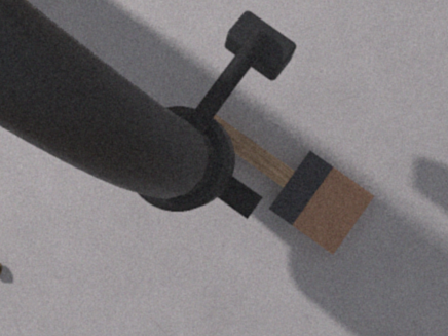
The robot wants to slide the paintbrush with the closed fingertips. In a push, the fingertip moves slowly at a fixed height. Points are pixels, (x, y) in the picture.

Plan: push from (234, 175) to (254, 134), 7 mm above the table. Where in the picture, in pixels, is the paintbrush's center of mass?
(294, 182)

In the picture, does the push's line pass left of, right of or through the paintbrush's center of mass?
Left of it

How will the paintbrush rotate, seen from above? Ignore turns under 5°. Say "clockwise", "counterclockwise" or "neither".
clockwise
